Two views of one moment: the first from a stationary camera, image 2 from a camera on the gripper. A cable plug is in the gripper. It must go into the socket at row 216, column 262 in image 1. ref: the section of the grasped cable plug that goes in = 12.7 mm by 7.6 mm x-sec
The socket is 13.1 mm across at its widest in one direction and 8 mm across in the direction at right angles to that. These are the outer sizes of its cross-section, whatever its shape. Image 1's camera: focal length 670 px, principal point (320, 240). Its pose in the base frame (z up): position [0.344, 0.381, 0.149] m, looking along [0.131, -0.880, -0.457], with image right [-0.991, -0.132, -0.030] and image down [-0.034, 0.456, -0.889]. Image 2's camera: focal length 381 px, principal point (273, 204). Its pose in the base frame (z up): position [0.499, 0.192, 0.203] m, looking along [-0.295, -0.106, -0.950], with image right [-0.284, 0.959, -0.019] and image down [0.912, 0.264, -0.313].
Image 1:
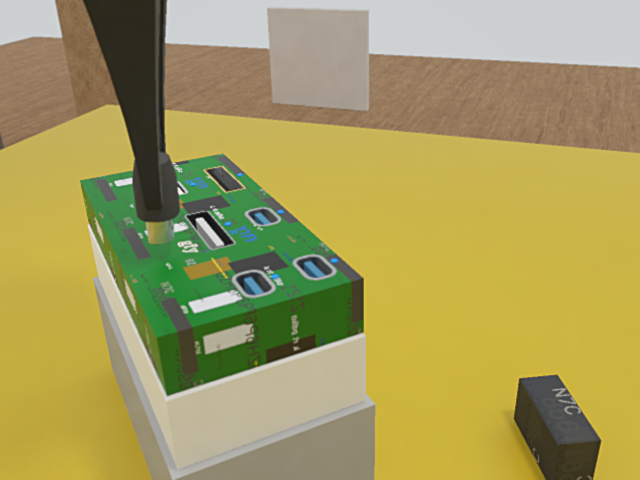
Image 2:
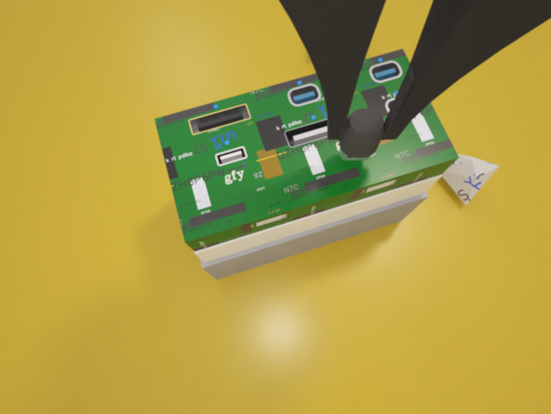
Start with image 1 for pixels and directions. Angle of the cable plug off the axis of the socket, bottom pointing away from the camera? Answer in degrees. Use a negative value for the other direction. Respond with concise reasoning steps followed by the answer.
If it were straight, the cable plug would be seen about 64° from end-on
It's seen about 65° from end-on
Its upper end leans 65 - 64 = 1° farther from the camera, so its bottom points closer to the camera
=> -1

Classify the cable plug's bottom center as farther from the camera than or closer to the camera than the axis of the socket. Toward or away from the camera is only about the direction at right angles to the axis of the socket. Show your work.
Image 1: bottom at (161, 235), socket at (262, 216)
Image 2: bottom at (354, 152), socket at (304, 95)
Let g be the gap along the axis, d the offset away from image 1's camera, and s the offset to the right in image 1
s ≈ -33.4 mm
In image 1 it looks -3.6 mm out along the axis: 0.91 g + 0.42 d + 0.03 s = -3.6
In image 2 it looks 23.8 mm across the axis (right is positive): -0.99 d - 0.14 s = 23.8
Solving: g = 6.1 mm, d = -19.3 mm
=> closer

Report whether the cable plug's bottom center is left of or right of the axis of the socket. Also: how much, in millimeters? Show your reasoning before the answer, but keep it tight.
Bottom at (161, 235), socket at (262, 216)
Gap along the axis ≈ 6.2 mm
Pushed straight in, it lands at (164, 253)
Its miss has a component of 101.5 px left
Scale that way ≈ 3.03 px/mm
Offset = 101.5 / 3.03 = 33.5 mm
=> left, 33.5 mm

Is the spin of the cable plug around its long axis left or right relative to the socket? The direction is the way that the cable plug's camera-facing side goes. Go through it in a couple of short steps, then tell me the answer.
Across its bottom, its midline runs from (149, 236) to (174, 234)
Matched to the socket, that would run from (149, 238) to (173, 233)
So it's rolled about 18° left
=> left
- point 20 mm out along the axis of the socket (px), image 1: (258, 162)
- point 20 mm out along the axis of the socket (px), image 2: (307, 66)
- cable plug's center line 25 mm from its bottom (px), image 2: (366, 120)
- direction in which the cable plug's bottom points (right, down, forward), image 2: [0.03, 0.33, 0.94]
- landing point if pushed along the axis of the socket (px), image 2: (352, 158)
